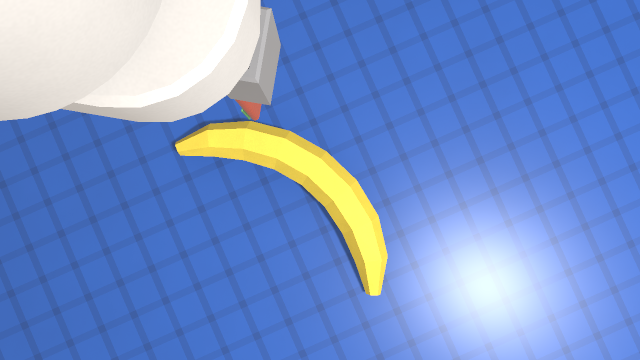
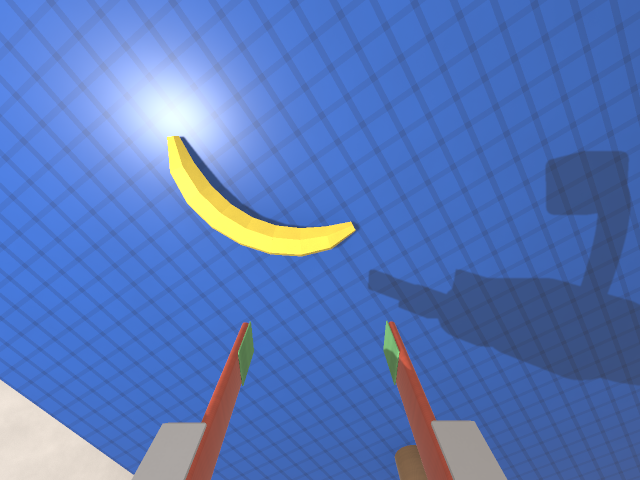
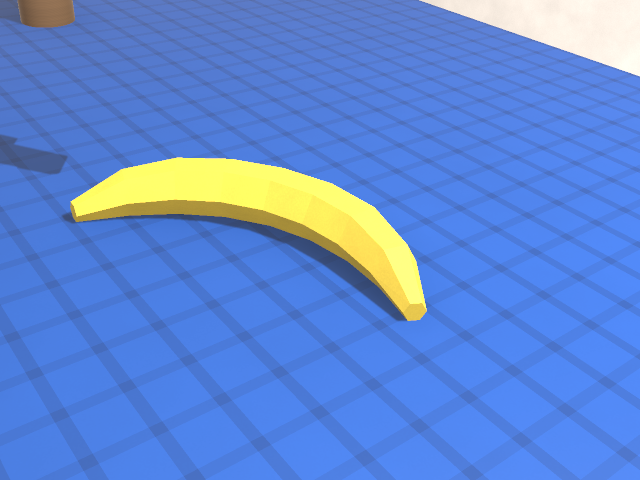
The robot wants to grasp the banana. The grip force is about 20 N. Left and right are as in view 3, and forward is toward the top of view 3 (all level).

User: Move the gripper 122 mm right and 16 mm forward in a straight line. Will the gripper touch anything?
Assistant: No
